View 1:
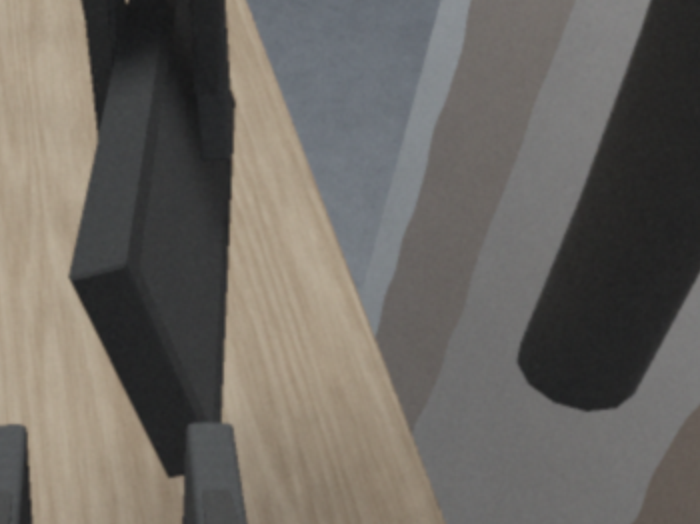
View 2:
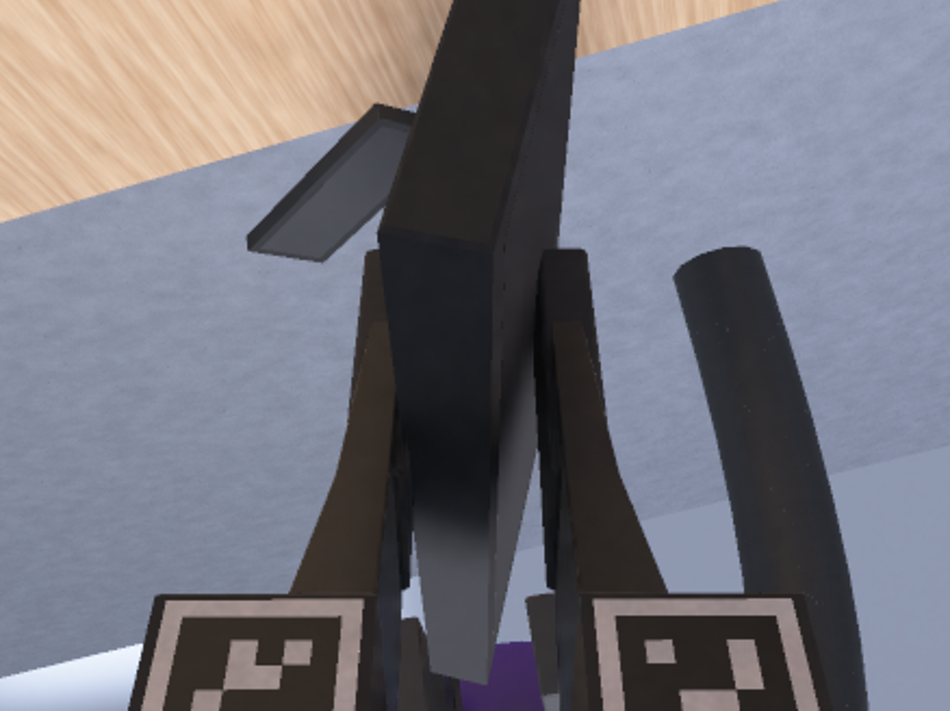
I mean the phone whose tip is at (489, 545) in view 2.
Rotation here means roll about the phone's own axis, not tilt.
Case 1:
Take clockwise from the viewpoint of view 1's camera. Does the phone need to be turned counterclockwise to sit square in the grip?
No
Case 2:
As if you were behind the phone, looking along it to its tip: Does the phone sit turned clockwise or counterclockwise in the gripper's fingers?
Clockwise
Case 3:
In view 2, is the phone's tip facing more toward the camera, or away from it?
Away
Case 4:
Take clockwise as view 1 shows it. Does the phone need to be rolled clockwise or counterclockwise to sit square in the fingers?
Clockwise
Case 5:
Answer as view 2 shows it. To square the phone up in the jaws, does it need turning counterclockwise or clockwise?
Counterclockwise
